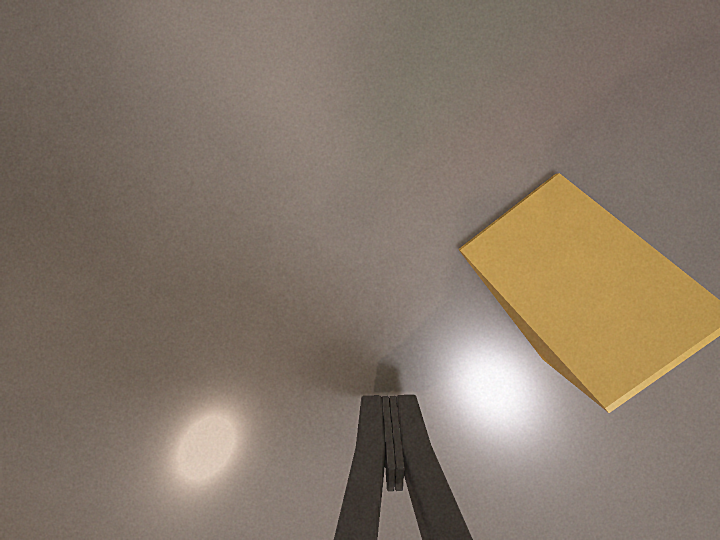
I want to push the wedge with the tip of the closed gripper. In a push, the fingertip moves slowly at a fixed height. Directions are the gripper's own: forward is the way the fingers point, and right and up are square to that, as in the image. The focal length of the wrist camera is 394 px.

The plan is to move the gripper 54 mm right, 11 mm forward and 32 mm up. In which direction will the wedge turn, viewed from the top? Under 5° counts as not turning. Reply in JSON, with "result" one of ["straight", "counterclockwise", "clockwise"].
{"result": "straight"}
